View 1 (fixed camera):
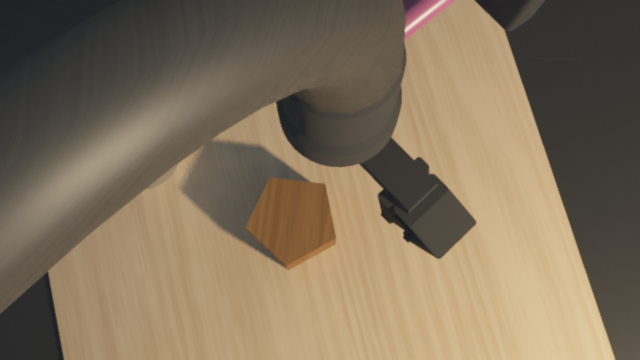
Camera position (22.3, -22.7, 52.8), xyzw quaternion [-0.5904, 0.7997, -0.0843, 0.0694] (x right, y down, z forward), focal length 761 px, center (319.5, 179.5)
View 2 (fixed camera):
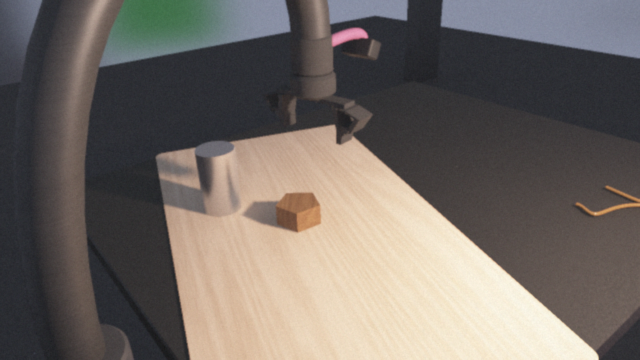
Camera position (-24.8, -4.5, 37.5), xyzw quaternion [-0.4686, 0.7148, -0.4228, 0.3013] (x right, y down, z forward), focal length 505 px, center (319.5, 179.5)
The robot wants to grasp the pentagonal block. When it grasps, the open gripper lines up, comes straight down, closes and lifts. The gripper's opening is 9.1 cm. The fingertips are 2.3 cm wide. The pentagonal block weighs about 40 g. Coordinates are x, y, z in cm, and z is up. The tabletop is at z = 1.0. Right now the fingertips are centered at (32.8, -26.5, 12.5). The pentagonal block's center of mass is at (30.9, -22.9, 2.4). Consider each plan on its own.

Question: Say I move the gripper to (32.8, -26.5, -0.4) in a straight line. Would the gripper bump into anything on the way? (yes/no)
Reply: yes

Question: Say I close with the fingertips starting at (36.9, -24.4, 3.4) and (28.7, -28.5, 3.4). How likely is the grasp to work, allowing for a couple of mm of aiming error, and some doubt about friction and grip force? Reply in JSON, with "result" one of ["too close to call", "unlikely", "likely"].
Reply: {"result": "unlikely"}

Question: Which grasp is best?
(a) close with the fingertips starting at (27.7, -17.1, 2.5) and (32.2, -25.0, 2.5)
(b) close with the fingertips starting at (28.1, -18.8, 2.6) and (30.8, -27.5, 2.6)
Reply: (b)

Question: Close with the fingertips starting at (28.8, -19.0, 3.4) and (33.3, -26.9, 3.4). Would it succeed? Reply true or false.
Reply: true

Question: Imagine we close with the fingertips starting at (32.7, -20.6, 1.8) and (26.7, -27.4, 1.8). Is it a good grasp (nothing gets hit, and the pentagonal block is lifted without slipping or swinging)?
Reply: Yes

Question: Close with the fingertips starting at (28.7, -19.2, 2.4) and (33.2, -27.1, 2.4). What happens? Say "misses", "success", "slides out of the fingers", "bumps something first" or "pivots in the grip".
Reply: success
